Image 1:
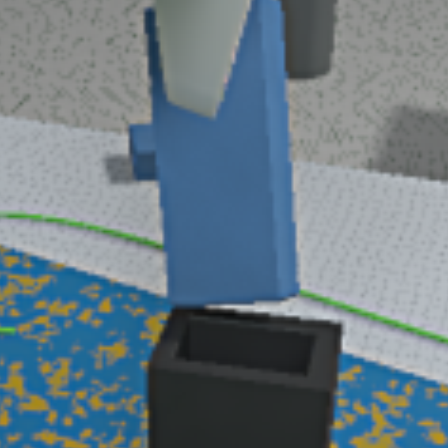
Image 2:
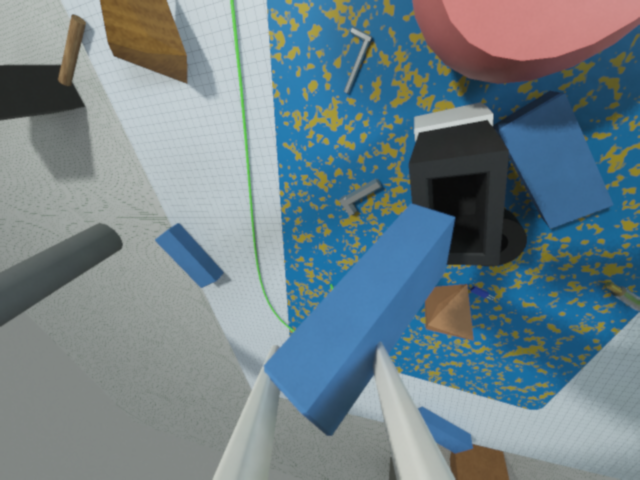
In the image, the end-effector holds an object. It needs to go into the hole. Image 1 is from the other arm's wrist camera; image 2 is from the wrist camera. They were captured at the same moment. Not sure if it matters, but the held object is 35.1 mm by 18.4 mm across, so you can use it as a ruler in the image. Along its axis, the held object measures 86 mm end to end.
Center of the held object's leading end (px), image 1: (234, 302)
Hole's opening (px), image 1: (245, 344)
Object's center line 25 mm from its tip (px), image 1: (228, 218)
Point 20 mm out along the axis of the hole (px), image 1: (247, 286)
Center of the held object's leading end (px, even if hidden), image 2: (430, 238)
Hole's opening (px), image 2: (456, 218)
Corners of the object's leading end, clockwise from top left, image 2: (414, 204), (452, 216), (444, 267), (412, 254)
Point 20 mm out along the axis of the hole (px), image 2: (458, 242)
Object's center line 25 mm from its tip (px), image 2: (400, 275)
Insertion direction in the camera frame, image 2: [0.36, -0.53, 0.77]
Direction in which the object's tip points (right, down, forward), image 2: [0.66, -0.63, 0.41]
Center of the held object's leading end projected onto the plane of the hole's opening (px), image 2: (430, 229)
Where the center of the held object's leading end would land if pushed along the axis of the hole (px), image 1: (234, 322)
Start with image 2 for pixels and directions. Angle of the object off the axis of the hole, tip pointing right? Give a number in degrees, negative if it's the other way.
+25
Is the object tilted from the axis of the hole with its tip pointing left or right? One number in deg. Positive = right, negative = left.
+25
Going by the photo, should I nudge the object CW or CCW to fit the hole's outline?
Nudge it 10° CCW.
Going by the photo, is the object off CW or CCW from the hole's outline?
It's off 10° CW.
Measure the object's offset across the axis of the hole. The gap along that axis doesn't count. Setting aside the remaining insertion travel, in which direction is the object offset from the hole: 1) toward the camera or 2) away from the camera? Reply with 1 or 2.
2
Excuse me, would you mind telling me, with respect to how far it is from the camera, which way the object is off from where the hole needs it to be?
Too far from the camera
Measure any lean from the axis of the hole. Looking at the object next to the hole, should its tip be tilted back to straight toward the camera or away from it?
Its tip should be tilted back away from the camera.
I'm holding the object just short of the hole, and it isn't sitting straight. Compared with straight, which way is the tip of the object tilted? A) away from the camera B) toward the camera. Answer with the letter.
B
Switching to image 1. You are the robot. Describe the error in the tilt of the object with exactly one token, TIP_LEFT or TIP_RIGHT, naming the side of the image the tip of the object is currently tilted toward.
TIP_RIGHT
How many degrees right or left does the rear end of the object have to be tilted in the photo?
6° right.
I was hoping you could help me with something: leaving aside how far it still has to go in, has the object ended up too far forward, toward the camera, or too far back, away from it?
back
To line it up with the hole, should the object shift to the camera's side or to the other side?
the camera's side
